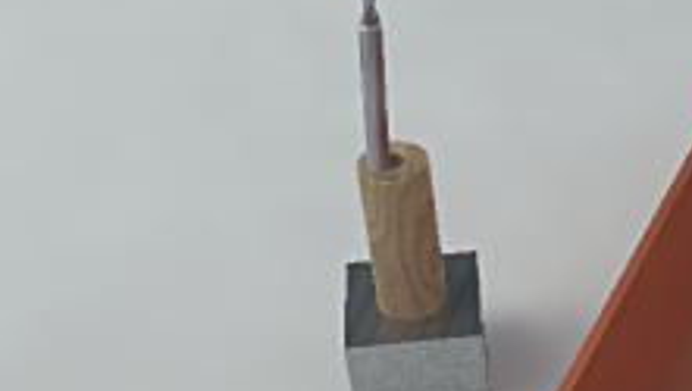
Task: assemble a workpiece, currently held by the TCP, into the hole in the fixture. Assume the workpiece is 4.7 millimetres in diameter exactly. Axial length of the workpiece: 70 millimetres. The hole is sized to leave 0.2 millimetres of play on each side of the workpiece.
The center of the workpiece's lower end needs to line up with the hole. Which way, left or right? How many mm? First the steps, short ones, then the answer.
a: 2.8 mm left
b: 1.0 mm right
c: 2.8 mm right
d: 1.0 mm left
Lower end at (379, 168), hole at (392, 161)
Gap along the axis ≈ 1.4 mm
Pushed straight in, it lands at (380, 173)
Its miss has a component of 14.0 px left
Scale that way ≈ 4.94 px/mm
Offset = 14.0 / 4.94 = 2.8 mm
Answer: c
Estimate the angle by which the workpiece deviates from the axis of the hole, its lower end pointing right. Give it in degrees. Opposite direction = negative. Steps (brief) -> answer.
Lower end at (379, 168)
30 mm back along its center line: (370, 30)
If it were straight, that would be at (359, 39)
The difference has a component of 12.0 px right
At about 5.24 px/mm, that's 12.0 / 5.24 = 2.3 mm
Its tail end leans asin(2.3 / 30) = 4° that way, so its lower end points left
Answer: -4
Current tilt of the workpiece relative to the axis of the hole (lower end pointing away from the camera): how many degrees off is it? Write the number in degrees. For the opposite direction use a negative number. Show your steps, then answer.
Lower end at (379, 168)
30 mm back along its center line: (370, 30)
If it were straight, that would be at (359, 39)
The difference has a component of 9.0 px farther from the camera
At about 2.64 px/mm, that's 9.0 / 2.64 = 3.4 mm
Its tail end leans asin(3.4 / 30) = 7° that way, so its lower end points closer to the camera
Answer: -7
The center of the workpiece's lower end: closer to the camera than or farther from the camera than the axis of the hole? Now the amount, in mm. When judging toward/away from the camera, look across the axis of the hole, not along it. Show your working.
Lower end at (379, 168), hole at (392, 161)
Gap along the axis ≈ 1.4 mm
Pushed straight in, it lands at (380, 173)
Its miss has a component of 10.5 px closer to the camera
Scale that way ≈ 2.79 px/mm
Offset = 10.5 / 2.79 = 3.8 mm
Answer: 3.8 mm closer
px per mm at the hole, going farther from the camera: 2.8
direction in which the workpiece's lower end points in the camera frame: [0.00, 0.85, 0.52]
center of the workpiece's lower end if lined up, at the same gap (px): (391, 155)
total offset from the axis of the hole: 4.7 mm
